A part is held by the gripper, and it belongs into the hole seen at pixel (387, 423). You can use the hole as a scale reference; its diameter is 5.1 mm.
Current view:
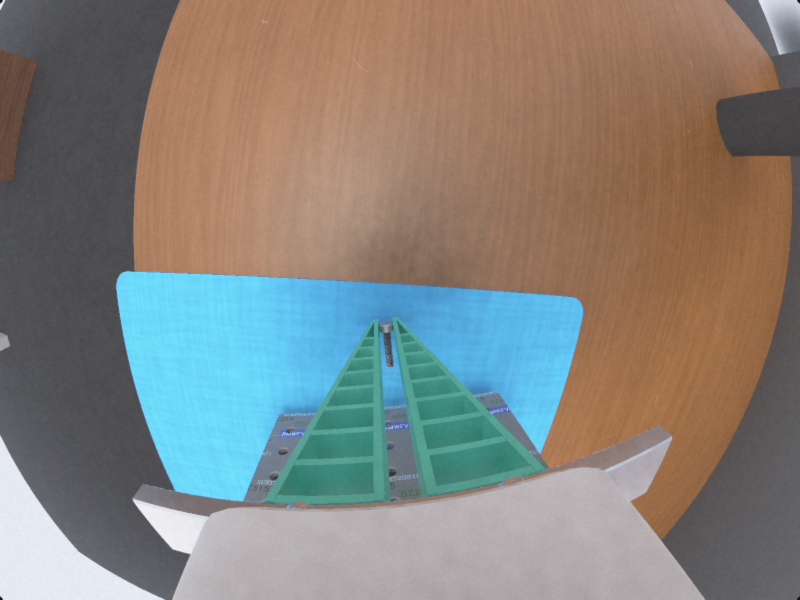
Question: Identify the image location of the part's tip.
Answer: (390, 366)
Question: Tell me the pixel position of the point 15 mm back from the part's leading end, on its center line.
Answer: (387, 340)
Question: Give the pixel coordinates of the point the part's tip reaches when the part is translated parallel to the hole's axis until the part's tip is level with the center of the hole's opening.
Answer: (395, 414)
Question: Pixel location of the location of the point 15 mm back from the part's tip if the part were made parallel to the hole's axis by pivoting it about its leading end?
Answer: (387, 340)
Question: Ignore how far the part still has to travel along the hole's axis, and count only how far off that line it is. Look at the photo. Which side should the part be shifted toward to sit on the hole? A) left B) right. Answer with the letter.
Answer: A
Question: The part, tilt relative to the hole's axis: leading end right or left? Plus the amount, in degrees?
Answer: 0 deg
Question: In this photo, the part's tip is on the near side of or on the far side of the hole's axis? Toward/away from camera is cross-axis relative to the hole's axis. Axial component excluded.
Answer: far side
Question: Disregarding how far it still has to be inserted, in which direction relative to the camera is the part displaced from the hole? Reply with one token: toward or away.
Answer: away
